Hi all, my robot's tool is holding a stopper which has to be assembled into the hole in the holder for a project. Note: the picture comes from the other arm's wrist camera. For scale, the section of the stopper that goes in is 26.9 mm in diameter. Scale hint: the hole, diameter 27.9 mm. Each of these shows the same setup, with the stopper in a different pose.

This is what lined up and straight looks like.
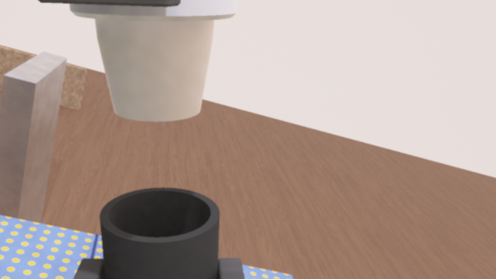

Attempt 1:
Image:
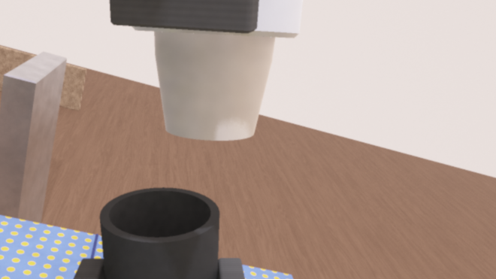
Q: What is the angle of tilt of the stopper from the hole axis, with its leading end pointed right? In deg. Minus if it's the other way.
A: -2
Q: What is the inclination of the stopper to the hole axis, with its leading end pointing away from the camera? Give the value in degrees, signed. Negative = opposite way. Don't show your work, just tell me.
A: -6
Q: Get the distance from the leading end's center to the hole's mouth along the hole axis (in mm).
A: 25.0 mm

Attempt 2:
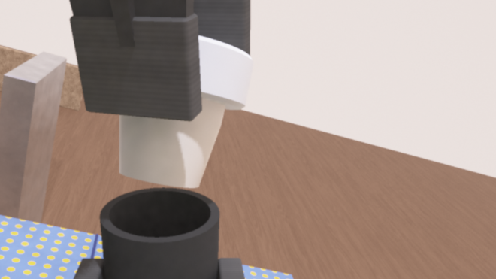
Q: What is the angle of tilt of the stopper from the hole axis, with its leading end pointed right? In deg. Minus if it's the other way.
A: -12
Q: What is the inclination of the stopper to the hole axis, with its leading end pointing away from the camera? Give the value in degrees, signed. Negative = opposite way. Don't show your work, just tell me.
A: -17
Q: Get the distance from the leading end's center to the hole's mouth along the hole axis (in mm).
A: 9.5 mm

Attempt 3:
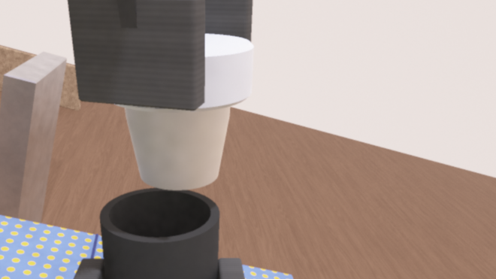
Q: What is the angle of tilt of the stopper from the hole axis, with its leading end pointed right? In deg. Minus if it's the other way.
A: 1
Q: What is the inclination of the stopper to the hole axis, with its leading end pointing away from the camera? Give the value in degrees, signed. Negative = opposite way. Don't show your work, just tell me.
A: 0
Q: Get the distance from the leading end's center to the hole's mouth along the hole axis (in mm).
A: 9.5 mm

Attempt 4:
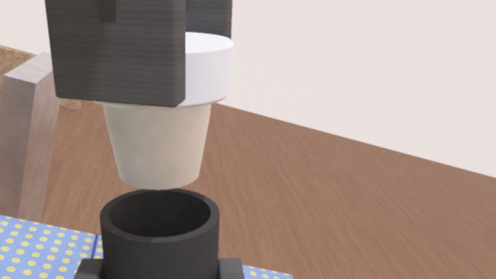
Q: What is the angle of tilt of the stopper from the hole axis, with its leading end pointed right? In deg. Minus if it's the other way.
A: 0
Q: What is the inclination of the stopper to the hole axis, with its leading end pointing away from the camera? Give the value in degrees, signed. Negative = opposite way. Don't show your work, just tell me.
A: 0
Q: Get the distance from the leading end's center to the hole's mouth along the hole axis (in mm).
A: 10.3 mm
